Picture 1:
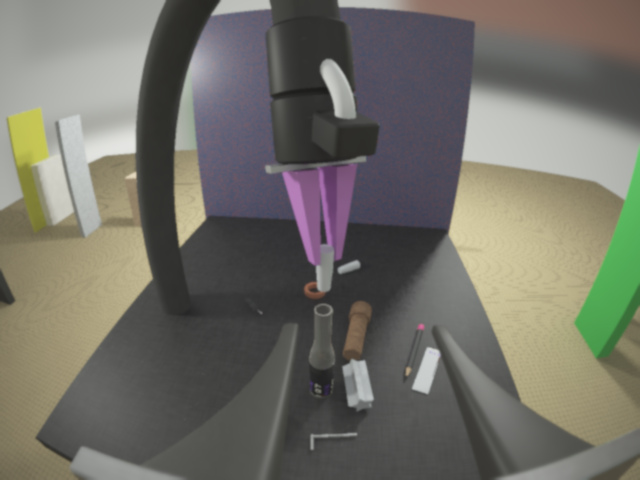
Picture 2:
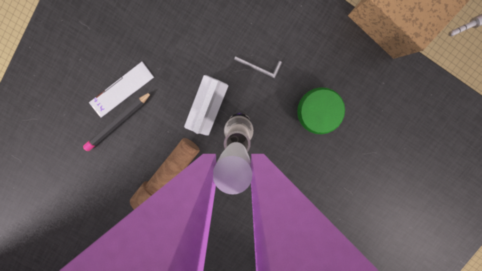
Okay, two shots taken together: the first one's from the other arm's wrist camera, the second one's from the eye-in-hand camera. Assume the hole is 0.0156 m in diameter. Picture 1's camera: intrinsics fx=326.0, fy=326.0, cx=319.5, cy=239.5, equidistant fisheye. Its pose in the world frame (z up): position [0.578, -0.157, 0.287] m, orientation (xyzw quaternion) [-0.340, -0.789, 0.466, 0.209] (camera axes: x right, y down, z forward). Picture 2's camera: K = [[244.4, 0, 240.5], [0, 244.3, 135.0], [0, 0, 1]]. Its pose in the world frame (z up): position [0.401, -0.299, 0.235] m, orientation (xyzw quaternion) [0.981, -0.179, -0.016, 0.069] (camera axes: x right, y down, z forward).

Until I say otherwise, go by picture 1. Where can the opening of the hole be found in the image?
[323, 309]

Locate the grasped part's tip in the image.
[323, 288]

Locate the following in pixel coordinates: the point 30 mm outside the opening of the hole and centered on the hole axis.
[323, 286]

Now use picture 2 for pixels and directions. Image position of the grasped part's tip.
[236, 152]

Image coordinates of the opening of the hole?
[237, 144]

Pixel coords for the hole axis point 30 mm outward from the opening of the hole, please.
[236, 153]

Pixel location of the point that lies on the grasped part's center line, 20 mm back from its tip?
[234, 160]

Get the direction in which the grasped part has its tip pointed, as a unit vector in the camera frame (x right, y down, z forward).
[0.01, -0.14, 0.99]

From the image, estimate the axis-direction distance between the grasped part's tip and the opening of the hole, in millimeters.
28 mm

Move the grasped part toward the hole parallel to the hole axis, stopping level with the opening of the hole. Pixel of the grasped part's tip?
[237, 143]

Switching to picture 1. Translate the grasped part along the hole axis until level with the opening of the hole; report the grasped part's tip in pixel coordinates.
[323, 309]
